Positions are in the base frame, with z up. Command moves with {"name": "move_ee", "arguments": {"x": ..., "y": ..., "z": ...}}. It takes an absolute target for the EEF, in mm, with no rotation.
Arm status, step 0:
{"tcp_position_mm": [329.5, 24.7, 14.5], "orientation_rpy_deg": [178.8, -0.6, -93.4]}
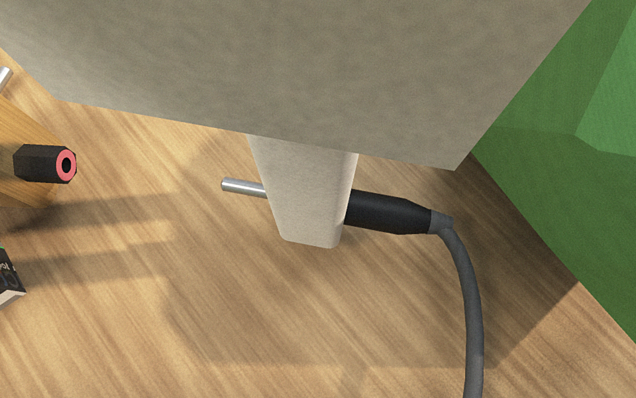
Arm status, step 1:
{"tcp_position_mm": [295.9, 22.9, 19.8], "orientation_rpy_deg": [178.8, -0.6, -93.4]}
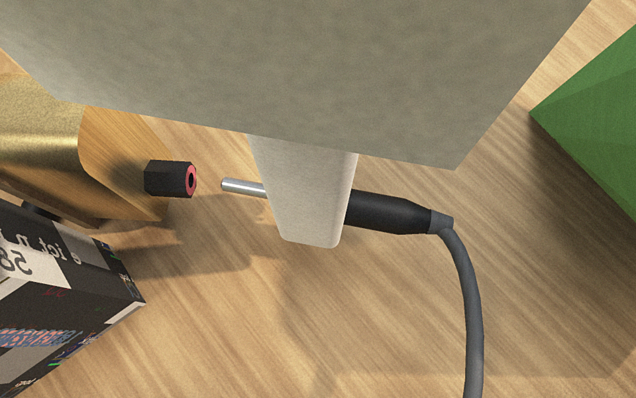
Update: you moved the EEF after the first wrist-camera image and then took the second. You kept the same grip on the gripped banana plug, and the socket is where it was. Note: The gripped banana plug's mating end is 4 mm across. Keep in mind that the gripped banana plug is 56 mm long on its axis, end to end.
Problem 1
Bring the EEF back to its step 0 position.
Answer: {"name": "move_ee", "arguments": {"x": 329.5, "y": 24.7, "z": 14.5}}
